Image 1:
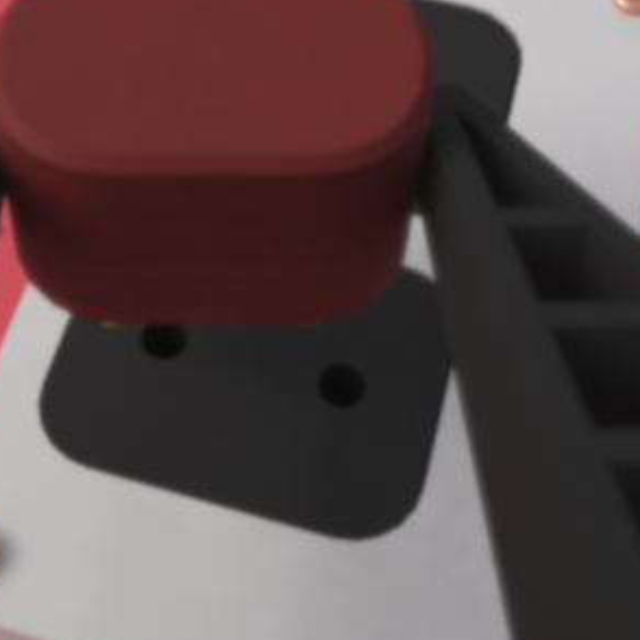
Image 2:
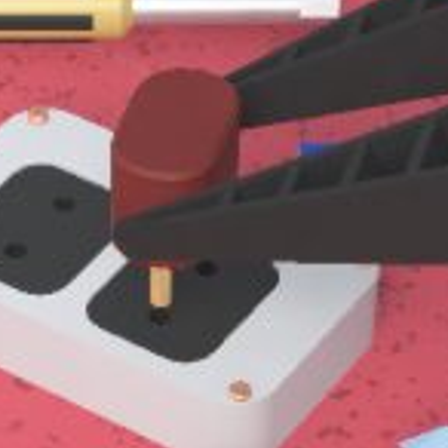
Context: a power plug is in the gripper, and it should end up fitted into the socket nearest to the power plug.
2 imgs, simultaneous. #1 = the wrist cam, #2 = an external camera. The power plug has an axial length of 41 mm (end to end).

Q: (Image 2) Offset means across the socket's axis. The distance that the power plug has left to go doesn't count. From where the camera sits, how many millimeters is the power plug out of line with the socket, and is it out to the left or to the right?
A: 2.2 mm, to the left
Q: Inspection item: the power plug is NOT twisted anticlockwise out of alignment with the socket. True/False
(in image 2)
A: False
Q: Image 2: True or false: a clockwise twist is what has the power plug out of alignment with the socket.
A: False
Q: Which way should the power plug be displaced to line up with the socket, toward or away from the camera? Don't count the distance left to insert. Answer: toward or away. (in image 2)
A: away
